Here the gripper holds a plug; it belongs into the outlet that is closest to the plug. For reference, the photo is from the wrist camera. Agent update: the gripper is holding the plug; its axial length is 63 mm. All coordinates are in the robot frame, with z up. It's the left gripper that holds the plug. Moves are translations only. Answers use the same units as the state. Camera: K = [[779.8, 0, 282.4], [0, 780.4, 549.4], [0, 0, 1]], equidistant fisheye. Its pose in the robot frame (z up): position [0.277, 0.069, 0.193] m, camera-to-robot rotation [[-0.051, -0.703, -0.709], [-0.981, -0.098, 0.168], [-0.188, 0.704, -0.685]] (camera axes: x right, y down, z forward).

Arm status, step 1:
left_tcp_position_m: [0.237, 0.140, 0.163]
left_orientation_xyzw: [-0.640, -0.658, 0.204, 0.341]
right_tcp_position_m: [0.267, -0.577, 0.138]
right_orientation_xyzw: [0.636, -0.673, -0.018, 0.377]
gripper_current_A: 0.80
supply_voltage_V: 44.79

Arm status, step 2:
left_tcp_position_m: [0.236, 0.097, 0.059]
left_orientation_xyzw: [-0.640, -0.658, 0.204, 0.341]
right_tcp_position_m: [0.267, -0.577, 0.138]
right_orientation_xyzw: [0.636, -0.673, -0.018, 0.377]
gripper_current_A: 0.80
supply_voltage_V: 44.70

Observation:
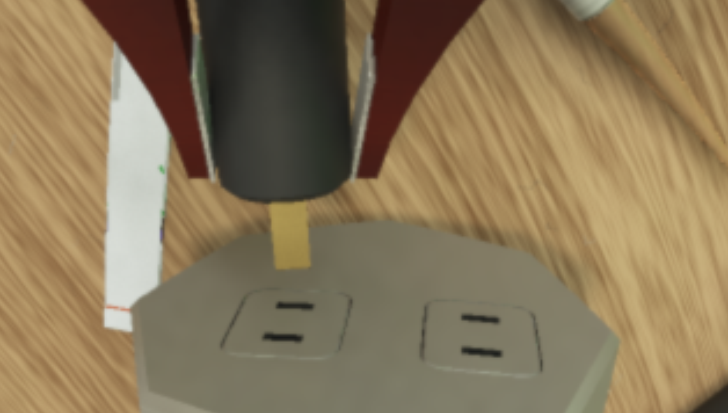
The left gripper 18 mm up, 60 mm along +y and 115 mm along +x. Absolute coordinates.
[0.351, 0.157, 0.077]

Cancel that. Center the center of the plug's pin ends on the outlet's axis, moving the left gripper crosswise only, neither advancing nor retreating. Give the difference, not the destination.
[0.000, 0.000, 0.007]
